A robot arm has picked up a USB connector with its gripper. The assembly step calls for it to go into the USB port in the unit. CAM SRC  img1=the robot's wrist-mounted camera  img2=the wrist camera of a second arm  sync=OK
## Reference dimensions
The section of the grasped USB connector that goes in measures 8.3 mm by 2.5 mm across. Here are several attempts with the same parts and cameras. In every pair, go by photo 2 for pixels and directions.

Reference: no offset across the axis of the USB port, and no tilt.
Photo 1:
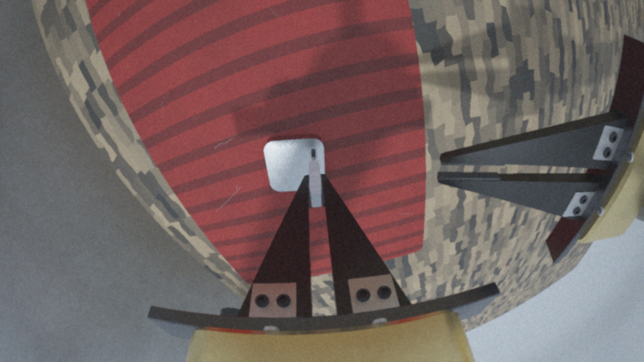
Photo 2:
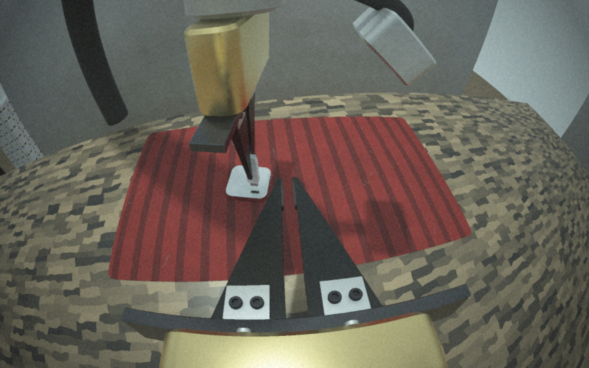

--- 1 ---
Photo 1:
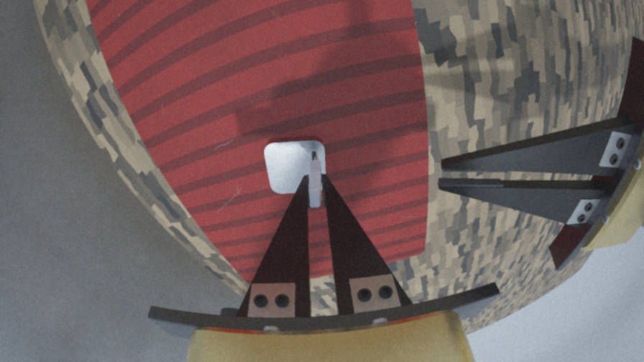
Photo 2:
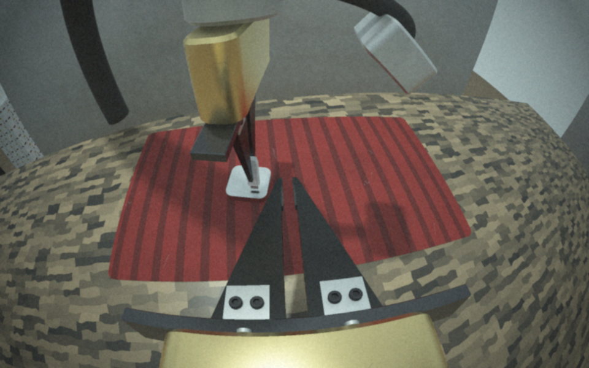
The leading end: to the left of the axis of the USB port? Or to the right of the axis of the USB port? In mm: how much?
0.0 mm

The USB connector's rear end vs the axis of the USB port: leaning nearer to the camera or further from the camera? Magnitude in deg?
2° further

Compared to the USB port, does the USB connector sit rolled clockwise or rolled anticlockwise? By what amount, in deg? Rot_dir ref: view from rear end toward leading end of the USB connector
0°
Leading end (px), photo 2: (254, 188)
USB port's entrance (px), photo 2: (255, 192)
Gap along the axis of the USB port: 8.7 mm
